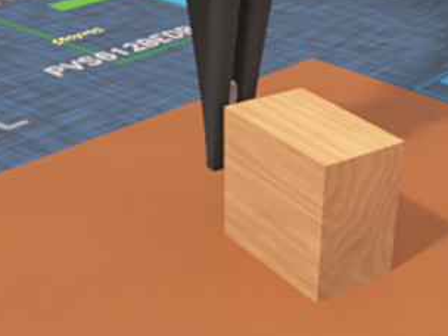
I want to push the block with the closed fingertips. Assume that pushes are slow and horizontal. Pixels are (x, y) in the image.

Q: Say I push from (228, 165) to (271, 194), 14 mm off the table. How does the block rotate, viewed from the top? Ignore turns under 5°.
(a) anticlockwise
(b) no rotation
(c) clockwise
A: b
